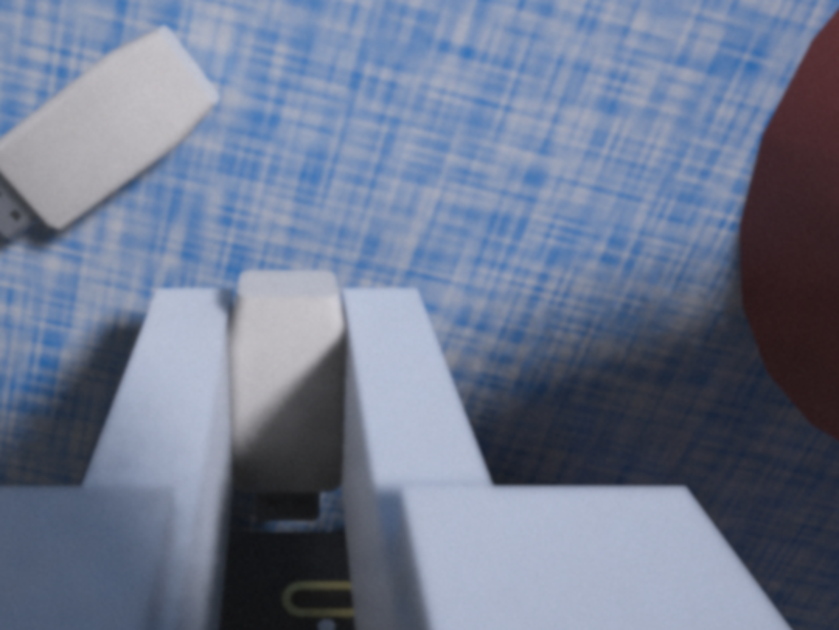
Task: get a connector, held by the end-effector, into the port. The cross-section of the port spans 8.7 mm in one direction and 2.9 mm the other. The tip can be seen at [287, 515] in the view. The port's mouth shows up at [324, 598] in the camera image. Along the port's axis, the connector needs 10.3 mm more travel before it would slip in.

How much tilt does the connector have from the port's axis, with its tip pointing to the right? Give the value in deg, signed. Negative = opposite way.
0
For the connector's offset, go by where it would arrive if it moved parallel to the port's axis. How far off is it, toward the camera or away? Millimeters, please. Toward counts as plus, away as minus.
-3.1 mm
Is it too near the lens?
No
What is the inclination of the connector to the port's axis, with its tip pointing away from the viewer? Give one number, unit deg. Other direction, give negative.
+1
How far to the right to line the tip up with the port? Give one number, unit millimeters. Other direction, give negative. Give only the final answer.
+4.9
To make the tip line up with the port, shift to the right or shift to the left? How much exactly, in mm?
4.9 mm right
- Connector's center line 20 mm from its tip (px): [287, 380]
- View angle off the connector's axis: 46°
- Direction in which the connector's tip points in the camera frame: [0.00, 0.94, 0.35]
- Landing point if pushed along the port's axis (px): [287, 577]
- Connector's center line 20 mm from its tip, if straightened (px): [287, 379]
